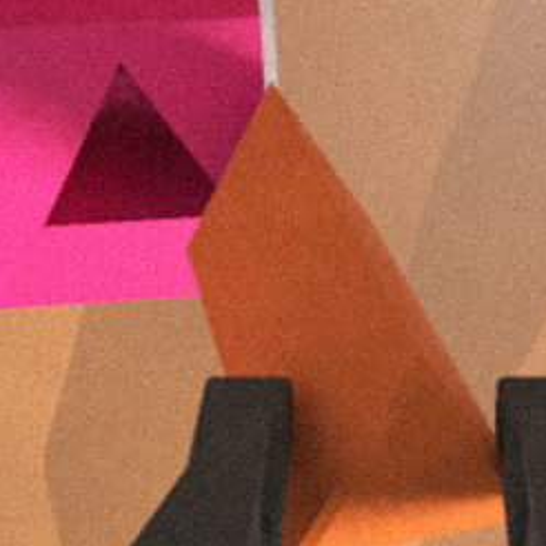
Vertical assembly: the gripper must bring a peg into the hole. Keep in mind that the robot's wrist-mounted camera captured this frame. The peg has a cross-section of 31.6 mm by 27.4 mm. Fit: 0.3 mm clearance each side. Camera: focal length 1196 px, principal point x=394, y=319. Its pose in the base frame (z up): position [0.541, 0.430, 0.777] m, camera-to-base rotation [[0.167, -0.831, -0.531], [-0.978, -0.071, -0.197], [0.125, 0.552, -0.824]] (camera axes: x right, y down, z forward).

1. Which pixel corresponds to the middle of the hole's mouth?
x=134, y=170
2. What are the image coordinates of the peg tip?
x=275, y=182
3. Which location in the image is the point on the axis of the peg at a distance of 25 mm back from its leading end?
x=312, y=260
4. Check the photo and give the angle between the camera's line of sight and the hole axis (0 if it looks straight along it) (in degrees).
27 deg
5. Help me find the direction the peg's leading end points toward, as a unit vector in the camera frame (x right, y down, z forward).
[-0.29, -0.54, 0.79]
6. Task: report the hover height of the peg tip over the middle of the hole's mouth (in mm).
5.0 mm
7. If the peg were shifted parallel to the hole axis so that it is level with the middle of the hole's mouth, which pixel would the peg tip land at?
x=274, y=169
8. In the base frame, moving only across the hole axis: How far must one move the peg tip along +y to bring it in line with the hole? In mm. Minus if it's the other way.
22.6
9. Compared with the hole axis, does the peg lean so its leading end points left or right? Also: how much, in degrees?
Left, 10 deg
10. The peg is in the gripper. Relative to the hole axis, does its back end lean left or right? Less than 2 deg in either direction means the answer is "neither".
Right
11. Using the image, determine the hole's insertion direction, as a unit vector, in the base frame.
[0.00, 0.00, -1.00]
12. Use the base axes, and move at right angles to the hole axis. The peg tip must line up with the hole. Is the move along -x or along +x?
-x
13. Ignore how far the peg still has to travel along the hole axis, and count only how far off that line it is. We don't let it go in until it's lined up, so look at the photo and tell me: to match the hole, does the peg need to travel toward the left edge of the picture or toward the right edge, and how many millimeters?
Toward the left edge, 22.7 mm
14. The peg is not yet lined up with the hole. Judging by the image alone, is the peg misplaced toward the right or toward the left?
Toward the right
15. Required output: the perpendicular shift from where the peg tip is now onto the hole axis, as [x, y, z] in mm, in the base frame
[-2.8, 22.6, 0.0]
